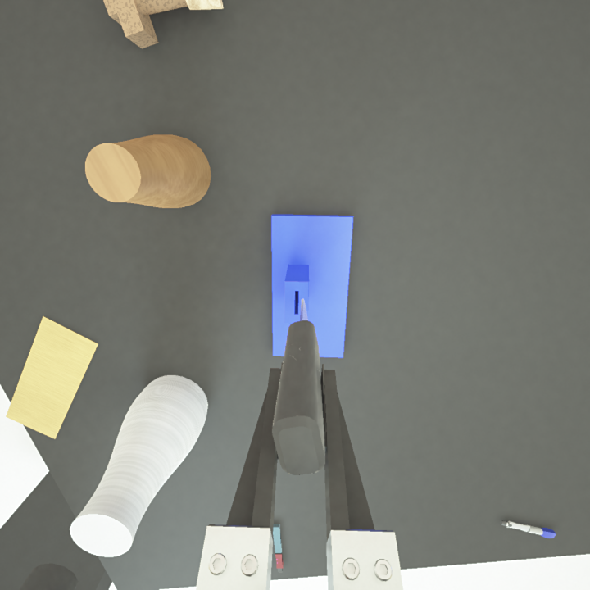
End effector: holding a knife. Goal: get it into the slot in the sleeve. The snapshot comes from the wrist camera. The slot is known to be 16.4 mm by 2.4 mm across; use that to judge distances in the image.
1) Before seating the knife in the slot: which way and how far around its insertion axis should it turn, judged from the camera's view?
clockwise 12°
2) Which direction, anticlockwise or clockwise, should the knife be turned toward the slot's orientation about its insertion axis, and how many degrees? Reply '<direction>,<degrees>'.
clockwise,12
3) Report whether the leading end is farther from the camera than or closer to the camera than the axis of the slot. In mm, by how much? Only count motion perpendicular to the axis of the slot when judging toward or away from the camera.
1.1 mm farther
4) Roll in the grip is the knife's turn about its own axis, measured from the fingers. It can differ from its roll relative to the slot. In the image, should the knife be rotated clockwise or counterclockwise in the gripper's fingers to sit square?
clockwise
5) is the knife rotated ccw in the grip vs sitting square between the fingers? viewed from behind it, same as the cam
yes
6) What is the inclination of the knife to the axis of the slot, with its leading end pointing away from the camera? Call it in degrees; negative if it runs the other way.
3
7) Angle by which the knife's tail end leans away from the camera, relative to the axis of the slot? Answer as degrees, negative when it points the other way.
-3
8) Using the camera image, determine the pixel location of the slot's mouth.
[296, 302]
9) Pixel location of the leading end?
[305, 306]
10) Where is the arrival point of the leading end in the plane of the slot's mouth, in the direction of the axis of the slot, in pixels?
[305, 304]
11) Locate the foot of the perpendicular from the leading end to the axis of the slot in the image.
[296, 304]
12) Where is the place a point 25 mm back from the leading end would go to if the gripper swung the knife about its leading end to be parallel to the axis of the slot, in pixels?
[304, 322]
